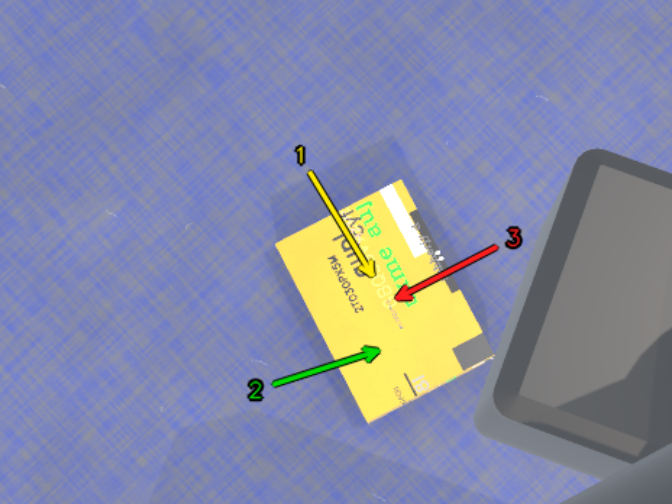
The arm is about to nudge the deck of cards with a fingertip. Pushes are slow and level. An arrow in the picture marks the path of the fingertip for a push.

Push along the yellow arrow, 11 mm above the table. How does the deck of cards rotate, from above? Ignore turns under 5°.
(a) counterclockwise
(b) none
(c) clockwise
b
